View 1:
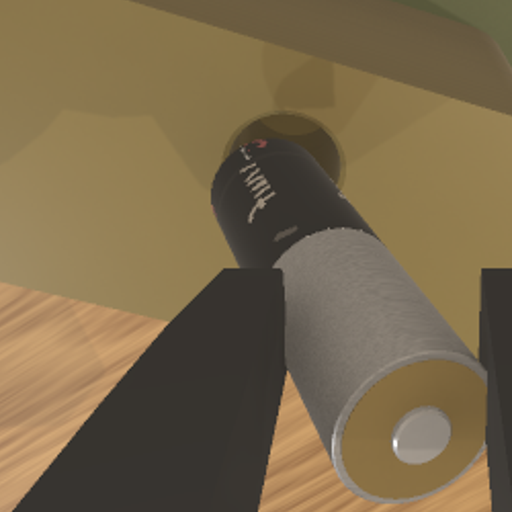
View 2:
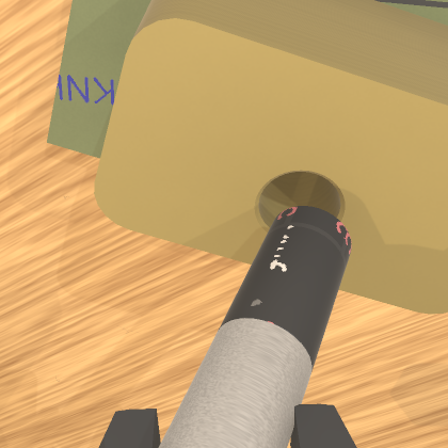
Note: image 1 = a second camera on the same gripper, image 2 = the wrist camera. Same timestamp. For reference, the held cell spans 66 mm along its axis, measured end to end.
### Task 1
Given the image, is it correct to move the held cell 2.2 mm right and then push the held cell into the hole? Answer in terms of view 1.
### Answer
Not yet. Swing the held cell's back end 17° left and 4° away from the camera, pivoting on its leading end. Then make that move, and slide it straight in.

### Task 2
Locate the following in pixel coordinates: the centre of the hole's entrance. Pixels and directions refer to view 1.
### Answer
x=284, y=168

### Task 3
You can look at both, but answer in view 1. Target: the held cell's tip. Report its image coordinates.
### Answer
x=267, y=191

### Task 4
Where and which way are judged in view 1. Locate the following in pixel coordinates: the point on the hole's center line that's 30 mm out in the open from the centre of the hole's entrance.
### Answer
x=273, y=251

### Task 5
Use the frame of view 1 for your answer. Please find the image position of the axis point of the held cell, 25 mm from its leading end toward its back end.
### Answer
x=310, y=258

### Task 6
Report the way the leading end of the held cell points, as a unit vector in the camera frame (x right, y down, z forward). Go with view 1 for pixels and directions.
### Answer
[-0.38, -0.35, 0.86]

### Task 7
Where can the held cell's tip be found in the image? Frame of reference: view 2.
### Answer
x=310, y=238

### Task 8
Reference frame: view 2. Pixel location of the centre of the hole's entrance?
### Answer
x=299, y=208

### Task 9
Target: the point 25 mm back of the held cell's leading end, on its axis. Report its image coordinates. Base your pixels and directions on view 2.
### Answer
x=278, y=316

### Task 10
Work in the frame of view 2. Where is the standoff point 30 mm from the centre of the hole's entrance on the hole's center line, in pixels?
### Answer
x=305, y=297

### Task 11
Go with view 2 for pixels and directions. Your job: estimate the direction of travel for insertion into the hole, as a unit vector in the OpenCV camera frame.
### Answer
[0.07, -0.57, 0.82]

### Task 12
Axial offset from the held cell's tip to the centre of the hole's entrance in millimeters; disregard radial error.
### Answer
10.5 mm

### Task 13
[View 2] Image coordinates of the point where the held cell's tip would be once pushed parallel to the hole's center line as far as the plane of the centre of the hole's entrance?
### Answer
x=308, y=210

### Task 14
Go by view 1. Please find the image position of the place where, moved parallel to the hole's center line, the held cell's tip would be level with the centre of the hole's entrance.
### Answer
x=271, y=165

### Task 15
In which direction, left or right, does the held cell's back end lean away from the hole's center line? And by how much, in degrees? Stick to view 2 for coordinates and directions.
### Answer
left, 17°
